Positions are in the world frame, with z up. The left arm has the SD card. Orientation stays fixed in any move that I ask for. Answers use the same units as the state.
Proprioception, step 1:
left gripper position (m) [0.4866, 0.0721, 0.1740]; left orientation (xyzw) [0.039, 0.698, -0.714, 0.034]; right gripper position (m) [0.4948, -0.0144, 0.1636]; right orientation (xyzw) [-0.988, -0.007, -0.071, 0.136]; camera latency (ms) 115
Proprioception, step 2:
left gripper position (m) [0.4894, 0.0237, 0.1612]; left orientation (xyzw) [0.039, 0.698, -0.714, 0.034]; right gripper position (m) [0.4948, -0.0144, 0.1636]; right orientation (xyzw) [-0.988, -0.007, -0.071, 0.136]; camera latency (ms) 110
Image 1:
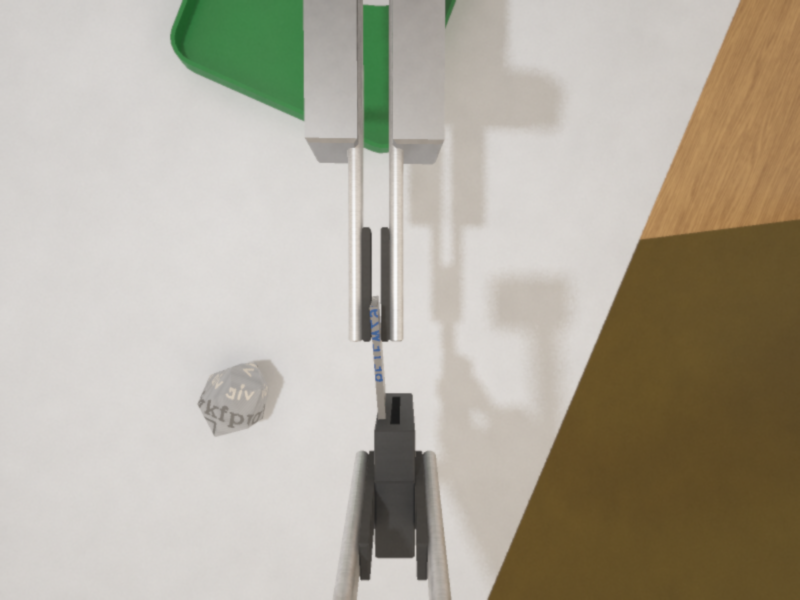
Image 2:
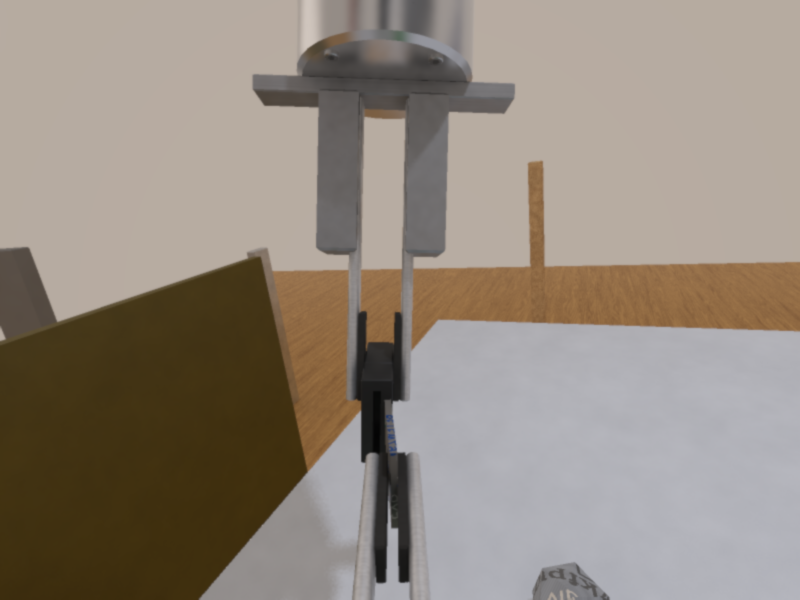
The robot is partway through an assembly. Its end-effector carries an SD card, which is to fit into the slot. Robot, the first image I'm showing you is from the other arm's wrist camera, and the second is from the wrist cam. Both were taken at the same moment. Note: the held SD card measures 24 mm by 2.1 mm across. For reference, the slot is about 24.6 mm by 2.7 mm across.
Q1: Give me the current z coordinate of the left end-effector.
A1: 0.1612 m
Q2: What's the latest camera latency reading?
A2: 110 ms
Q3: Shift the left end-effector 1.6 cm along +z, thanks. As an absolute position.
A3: [0.4894, 0.0237, 0.1772]
